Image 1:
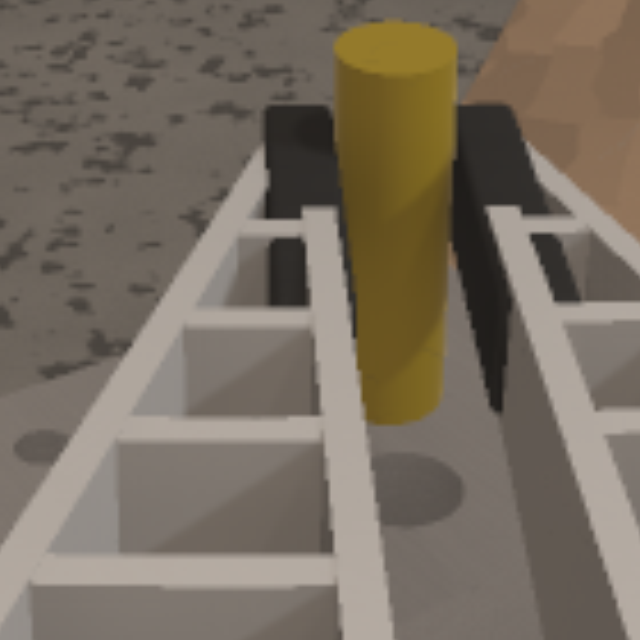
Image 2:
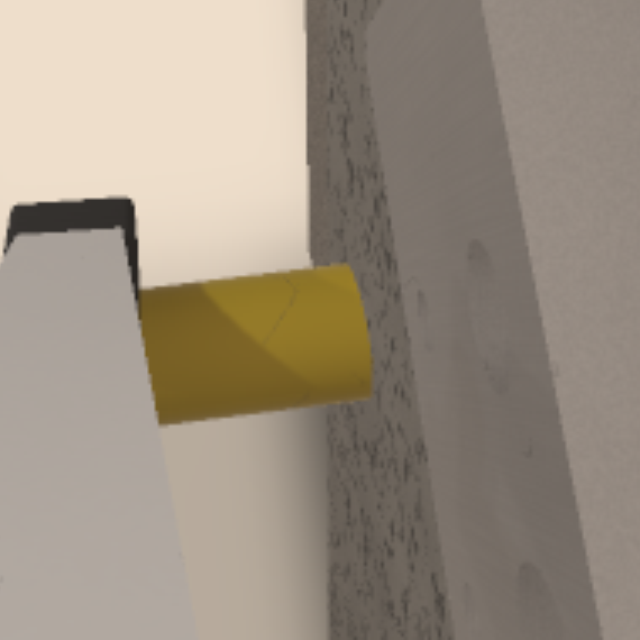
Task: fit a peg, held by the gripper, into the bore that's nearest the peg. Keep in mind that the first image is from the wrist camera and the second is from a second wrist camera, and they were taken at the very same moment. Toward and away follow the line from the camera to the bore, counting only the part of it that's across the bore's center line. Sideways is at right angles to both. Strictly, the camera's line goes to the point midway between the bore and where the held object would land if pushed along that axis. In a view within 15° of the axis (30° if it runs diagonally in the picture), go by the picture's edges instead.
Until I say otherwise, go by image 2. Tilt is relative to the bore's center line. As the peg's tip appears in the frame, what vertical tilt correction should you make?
Tip tilted down
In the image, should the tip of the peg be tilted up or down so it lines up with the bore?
down
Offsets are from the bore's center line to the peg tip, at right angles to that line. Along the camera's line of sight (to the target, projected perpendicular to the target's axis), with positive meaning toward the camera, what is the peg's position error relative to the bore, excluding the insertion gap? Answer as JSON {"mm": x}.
{"mm": -3.3}
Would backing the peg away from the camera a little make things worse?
Yes
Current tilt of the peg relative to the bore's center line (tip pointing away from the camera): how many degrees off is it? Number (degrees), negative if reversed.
+1
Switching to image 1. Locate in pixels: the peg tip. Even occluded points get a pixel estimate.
(387, 391)
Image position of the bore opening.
(403, 488)
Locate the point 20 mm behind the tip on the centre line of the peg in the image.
(391, 233)
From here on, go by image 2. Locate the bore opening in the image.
(487, 315)
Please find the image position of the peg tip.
(356, 330)
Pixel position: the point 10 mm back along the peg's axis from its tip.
(248, 343)
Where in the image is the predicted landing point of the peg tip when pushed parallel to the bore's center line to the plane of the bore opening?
(479, 319)
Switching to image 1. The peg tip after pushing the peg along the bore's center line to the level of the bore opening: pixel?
(383, 474)
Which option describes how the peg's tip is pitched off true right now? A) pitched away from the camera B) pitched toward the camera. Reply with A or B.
A
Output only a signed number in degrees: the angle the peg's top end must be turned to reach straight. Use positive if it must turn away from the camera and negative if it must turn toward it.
2
